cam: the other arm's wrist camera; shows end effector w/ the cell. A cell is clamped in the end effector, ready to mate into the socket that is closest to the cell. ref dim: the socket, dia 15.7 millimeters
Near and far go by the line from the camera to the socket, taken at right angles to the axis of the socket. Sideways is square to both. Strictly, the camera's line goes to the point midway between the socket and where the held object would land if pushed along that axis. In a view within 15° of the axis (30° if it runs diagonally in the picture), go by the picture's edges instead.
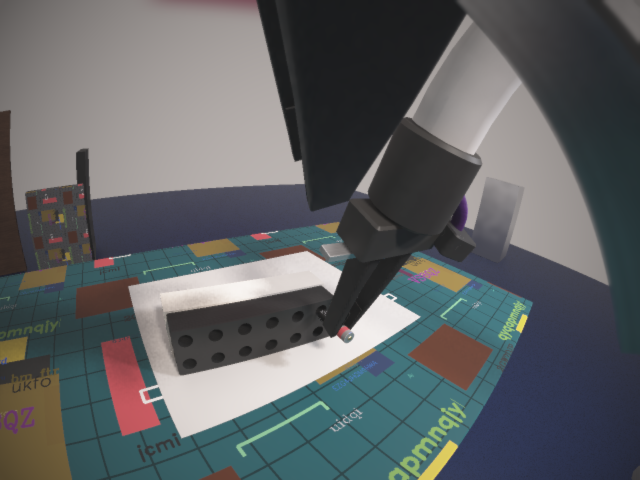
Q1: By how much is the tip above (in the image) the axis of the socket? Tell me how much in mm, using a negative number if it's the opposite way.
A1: -2

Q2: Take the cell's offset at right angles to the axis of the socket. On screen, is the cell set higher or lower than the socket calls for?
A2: lower

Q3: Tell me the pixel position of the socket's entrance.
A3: (321,310)

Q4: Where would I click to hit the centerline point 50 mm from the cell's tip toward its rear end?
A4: (349,338)

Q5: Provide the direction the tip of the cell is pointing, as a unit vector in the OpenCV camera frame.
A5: [-0.56, -0.33, 0.76]

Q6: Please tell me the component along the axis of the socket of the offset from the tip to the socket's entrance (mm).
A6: 7 mm

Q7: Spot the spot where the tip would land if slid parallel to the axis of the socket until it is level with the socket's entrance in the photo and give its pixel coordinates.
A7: (319,311)

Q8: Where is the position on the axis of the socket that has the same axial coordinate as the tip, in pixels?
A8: (324,313)

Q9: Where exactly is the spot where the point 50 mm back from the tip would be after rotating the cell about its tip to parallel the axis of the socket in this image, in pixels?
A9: (348,339)
